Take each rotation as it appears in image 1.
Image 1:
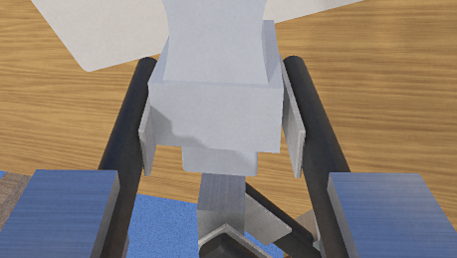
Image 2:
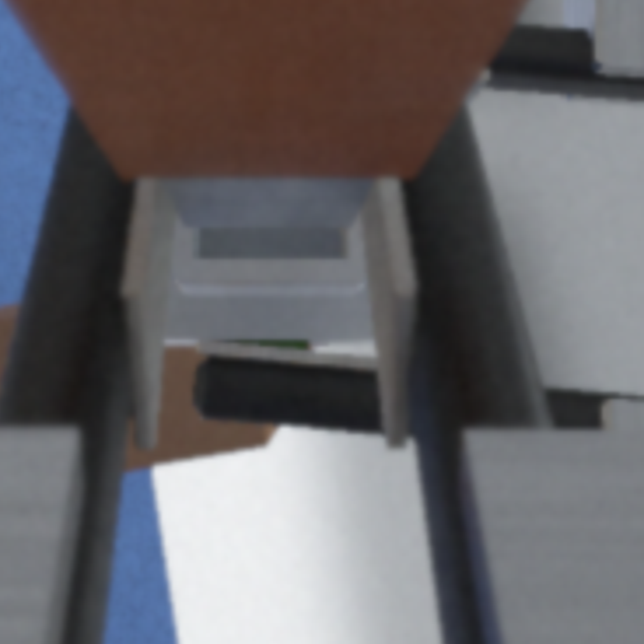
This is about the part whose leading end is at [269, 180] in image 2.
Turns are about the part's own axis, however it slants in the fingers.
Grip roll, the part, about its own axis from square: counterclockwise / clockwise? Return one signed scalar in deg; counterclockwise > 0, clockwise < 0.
-5
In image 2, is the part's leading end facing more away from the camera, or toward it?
Toward
